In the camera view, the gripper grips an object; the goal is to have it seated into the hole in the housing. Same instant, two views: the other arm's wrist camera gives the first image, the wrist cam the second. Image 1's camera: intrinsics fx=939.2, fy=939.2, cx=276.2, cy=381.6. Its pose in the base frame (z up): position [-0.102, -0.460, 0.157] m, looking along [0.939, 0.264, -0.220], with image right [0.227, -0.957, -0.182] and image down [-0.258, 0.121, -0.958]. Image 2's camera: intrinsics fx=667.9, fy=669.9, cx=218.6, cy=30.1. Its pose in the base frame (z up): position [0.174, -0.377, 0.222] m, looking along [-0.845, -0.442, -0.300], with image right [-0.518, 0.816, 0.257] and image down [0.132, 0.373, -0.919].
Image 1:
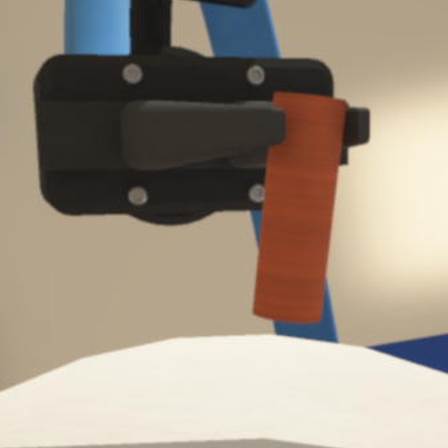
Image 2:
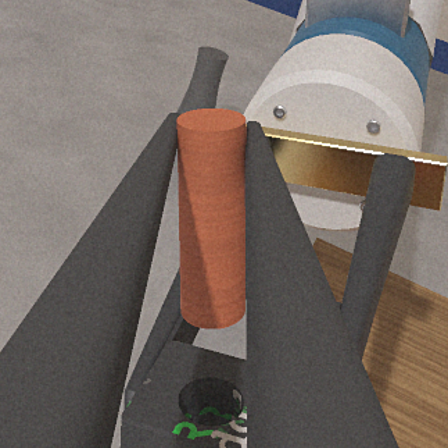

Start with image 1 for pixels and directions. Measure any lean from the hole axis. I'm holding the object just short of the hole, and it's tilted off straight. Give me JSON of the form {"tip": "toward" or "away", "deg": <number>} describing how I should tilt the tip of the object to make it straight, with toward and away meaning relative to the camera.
{"tip": "away", "deg": 2}
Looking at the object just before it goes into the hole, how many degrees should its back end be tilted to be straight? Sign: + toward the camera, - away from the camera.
+2°
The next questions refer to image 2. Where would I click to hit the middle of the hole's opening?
x=211, y=400
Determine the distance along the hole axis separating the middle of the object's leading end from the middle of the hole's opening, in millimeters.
19.6
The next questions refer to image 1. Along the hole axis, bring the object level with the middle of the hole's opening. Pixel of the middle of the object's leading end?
x=281, y=414
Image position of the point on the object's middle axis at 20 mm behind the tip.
x=298, y=209
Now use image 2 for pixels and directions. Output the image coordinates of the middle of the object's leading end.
x=213, y=308
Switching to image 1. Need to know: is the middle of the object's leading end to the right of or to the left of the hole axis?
Right
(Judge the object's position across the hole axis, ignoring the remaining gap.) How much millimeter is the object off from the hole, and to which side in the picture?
1.2 mm to the right
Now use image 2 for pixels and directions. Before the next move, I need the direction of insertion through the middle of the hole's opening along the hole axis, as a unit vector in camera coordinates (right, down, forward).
[-0.06, 0.98, 0.19]
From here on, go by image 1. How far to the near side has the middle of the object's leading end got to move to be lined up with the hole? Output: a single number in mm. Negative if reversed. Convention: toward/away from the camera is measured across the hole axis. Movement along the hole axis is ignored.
-1.3
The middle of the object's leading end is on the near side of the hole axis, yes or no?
Yes
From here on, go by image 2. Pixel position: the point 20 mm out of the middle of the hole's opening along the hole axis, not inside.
x=216, y=312
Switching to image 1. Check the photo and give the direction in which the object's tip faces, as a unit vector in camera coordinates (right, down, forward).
[-0.10, 0.96, 0.24]
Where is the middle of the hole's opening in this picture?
x=275, y=412
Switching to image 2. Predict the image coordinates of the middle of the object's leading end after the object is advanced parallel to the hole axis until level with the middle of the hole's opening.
x=207, y=394
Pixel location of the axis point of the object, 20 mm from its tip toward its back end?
x=212, y=216
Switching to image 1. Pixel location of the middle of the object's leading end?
x=286, y=316
